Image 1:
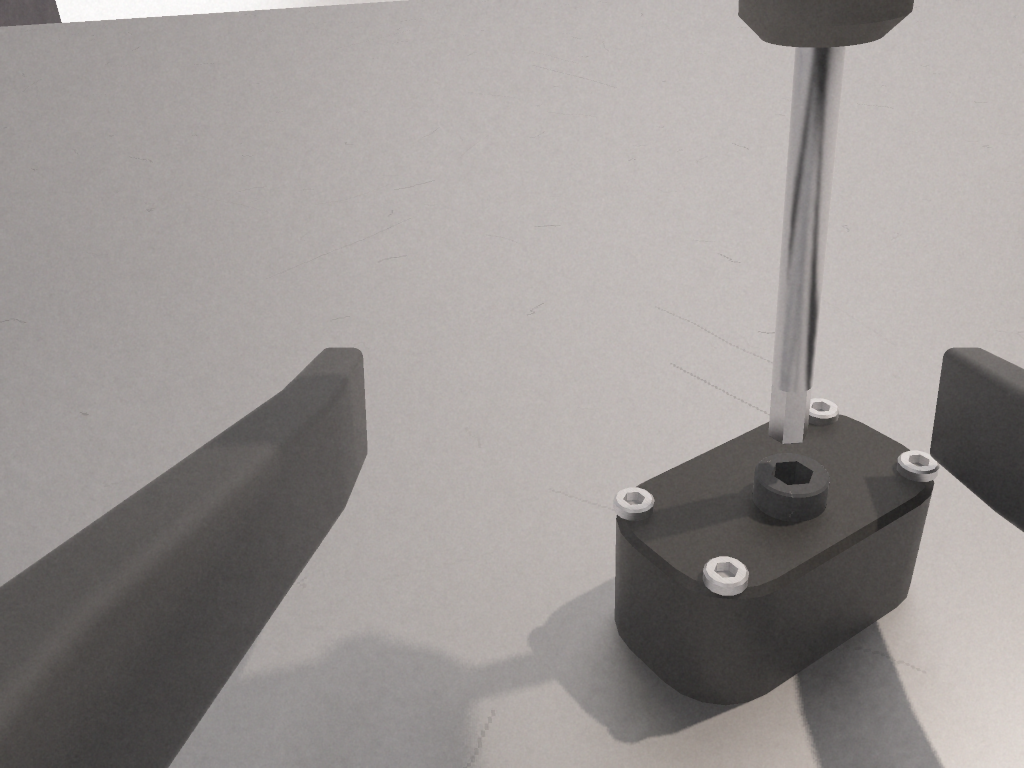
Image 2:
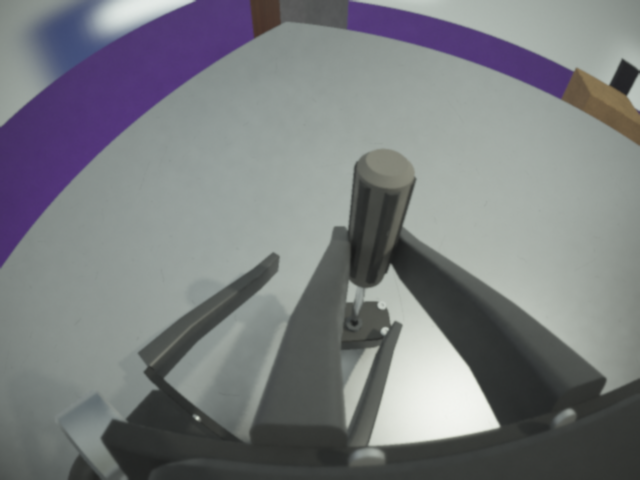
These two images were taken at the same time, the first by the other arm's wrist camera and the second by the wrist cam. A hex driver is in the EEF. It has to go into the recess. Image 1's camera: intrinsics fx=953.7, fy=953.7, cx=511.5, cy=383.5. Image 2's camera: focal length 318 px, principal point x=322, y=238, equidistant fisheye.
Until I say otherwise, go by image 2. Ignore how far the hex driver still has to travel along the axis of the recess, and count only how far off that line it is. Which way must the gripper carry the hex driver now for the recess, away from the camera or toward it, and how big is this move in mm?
Toward the camera, 1.8 mm.
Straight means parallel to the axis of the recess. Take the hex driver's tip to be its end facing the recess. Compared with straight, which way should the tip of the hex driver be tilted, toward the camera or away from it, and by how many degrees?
Away from the camera, 2°
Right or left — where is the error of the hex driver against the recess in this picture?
Left
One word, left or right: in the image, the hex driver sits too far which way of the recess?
left
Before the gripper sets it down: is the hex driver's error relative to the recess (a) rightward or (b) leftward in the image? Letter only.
b
